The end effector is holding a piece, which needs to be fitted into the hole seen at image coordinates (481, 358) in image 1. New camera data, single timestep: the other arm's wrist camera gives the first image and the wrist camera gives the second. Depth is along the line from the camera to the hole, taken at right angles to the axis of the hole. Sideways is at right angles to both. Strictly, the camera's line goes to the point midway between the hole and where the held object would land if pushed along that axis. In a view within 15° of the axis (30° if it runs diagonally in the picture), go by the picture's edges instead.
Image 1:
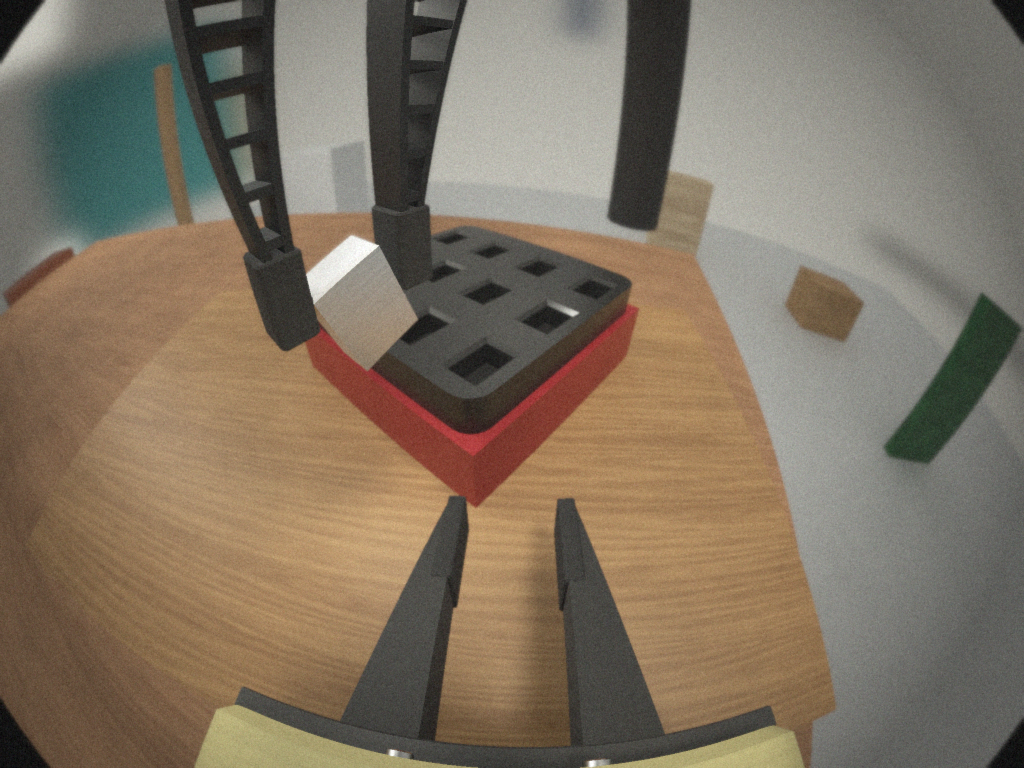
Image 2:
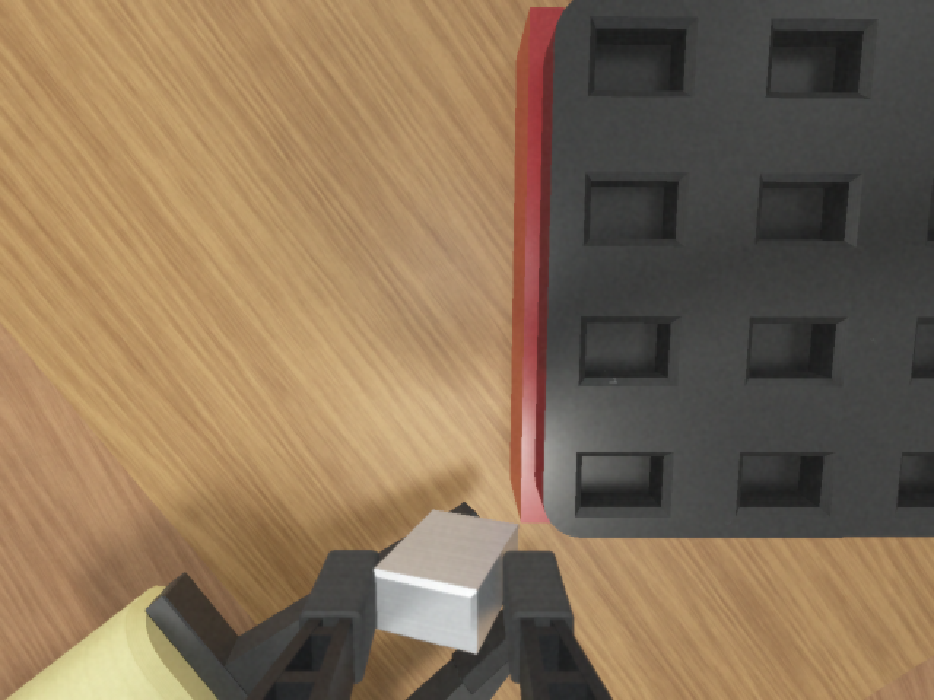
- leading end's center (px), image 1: (381, 337)
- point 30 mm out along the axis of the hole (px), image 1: (482, 281)
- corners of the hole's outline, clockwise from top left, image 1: (447, 364), (486, 339), (514, 353), (475, 381)
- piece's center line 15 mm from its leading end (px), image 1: (354, 297)
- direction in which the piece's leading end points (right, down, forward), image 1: [0.15, 0.52, 0.84]
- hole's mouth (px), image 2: (623, 484)
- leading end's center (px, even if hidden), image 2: (475, 540)
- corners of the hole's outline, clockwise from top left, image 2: (583, 458), (666, 458), (663, 510), (582, 510)
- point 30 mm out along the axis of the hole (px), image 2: (667, 541)
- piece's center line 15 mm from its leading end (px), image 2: (447, 579)
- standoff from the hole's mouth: 0.029 m
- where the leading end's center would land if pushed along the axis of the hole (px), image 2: (472, 486)
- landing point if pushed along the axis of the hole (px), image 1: (398, 417)
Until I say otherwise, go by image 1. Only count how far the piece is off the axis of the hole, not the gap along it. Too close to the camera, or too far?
Too close.
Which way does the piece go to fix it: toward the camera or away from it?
Away from the camera, 24 mm.
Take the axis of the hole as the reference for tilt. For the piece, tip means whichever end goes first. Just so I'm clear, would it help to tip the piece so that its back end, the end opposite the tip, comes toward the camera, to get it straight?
No
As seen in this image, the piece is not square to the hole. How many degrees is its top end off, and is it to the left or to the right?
15.4 degrees, to the left
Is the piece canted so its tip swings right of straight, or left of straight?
Right
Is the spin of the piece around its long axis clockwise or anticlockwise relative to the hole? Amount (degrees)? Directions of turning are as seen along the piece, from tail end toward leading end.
0.0°
